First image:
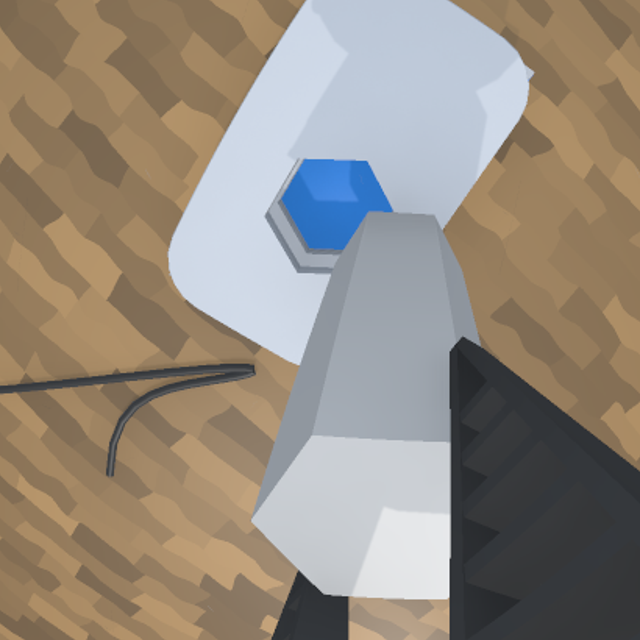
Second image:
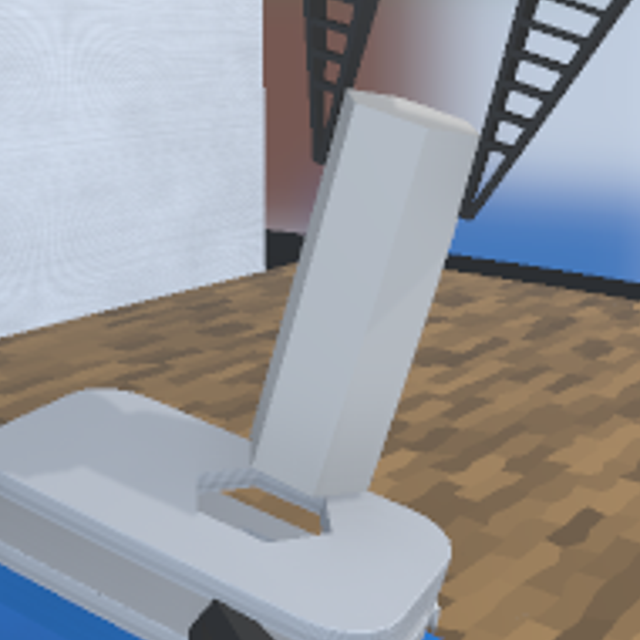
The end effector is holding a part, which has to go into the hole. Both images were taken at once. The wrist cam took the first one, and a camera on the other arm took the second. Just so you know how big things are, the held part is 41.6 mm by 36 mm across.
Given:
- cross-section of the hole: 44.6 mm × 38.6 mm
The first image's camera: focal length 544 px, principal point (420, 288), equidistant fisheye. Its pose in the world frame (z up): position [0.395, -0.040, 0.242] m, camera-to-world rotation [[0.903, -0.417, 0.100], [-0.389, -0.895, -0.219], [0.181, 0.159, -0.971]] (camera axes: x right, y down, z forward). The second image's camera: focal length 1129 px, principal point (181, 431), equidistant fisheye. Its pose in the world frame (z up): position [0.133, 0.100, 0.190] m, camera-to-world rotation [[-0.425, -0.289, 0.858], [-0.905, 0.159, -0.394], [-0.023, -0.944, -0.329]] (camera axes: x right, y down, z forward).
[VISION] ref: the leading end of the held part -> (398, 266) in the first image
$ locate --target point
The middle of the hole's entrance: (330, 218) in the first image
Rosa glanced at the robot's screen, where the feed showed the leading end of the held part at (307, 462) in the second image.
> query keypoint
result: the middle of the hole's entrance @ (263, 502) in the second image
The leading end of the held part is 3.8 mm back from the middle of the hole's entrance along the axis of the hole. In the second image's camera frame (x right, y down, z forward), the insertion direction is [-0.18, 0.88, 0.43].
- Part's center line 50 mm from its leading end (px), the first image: (395, 338)
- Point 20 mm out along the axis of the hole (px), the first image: (323, 234)
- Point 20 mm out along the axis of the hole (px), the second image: (278, 441)
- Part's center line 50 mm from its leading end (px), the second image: (353, 314)
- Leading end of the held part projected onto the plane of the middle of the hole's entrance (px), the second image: (304, 473)
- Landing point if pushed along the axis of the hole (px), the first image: (398, 262)

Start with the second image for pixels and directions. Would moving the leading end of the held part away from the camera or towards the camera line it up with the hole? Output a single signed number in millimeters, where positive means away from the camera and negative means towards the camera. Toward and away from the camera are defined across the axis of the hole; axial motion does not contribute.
-25.0

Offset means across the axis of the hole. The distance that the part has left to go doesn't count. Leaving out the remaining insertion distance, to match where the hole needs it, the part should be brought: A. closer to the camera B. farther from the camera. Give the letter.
A

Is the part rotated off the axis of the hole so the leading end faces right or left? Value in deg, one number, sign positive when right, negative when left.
-2.6

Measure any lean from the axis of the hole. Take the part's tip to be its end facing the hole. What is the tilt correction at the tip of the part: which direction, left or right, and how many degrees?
Right, 2.6°

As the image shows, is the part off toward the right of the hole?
Yes

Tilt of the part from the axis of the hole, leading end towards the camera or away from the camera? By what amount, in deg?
Away, 1.2 degrees

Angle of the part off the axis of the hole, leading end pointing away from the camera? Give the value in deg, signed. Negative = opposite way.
1.2
